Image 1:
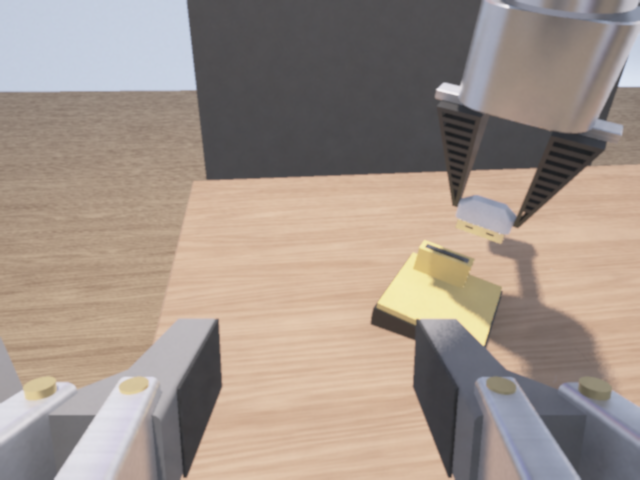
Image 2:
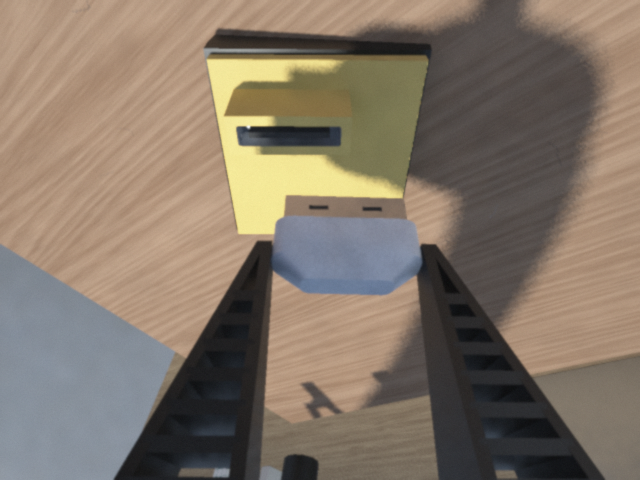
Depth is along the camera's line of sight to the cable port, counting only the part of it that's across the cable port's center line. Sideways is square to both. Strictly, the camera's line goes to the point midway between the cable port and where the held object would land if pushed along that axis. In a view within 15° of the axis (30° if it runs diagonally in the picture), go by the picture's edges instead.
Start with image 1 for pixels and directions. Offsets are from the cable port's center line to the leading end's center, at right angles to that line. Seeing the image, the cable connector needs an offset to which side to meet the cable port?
The left
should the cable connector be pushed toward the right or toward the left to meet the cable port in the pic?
toward the left
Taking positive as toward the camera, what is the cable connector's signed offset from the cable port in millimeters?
+6.8 mm
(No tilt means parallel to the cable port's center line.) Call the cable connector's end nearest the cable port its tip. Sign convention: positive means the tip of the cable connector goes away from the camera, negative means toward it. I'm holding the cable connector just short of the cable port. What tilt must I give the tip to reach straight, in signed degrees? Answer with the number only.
-9
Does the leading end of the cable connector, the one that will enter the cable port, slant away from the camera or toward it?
away
